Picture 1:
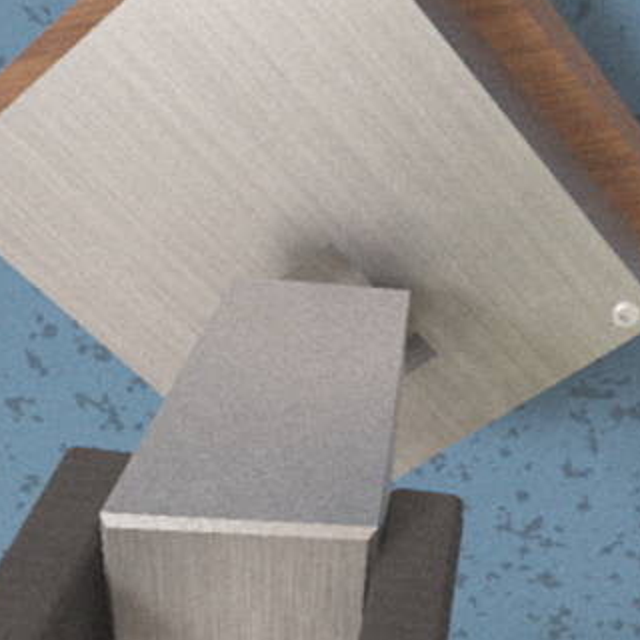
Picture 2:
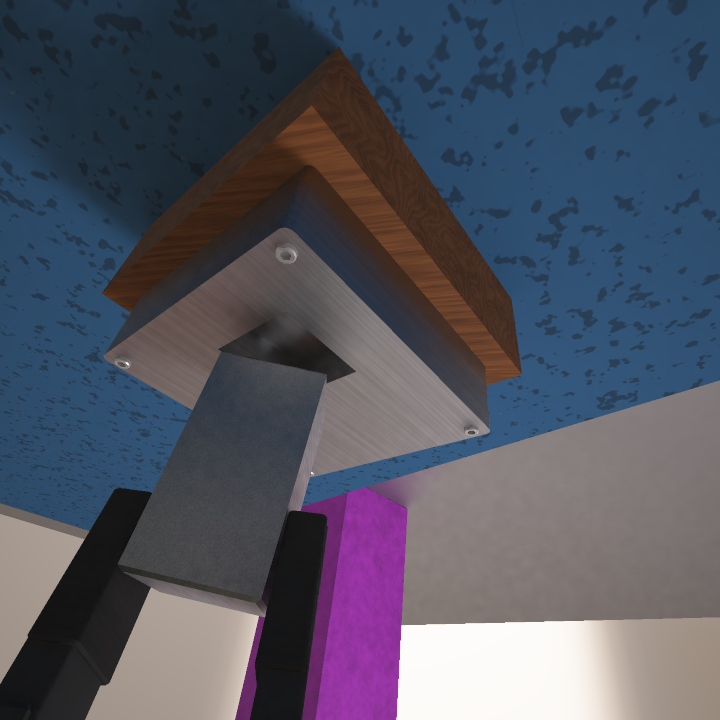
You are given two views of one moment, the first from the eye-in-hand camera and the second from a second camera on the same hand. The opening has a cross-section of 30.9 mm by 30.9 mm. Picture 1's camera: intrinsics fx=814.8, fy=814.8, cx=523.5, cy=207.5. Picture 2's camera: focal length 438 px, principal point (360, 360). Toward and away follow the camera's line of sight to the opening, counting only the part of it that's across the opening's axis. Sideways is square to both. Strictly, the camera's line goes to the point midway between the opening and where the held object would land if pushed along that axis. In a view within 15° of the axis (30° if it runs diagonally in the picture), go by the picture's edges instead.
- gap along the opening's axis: 0.009 m
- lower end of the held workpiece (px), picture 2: (277, 389)

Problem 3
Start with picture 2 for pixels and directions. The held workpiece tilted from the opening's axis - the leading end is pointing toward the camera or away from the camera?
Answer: toward

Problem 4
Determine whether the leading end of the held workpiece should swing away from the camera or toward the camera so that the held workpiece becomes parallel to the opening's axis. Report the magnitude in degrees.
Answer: 4° away
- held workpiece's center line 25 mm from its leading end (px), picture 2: (250, 465)
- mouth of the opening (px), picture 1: (326, 340)

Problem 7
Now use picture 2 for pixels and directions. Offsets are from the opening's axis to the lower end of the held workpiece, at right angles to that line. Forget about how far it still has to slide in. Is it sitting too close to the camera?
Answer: No
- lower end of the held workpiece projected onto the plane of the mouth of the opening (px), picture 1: (332, 326)
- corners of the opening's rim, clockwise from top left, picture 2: (217, 349), (285, 311), (356, 371), (288, 398)
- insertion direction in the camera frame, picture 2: [0.12, -0.77, 0.63]
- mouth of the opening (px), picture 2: (287, 360)
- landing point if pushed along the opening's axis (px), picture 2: (284, 366)
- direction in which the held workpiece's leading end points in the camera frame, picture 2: [0.19, -0.79, 0.59]
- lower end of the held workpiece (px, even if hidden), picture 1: (321, 353)

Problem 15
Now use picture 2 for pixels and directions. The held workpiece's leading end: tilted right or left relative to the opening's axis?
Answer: right

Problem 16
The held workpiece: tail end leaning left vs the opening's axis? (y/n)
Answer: yes
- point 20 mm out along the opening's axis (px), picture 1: (299, 407)
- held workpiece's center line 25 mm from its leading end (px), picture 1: (293, 443)

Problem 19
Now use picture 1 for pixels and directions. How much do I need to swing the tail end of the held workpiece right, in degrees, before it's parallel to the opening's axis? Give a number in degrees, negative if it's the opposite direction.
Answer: -3

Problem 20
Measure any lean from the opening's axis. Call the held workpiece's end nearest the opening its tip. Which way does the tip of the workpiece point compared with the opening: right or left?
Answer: Left

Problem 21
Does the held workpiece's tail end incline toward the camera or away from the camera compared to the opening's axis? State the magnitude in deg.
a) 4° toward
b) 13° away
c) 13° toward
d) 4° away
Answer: a

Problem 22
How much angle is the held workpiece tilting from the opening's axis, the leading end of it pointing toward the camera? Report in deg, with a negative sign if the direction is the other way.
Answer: -4
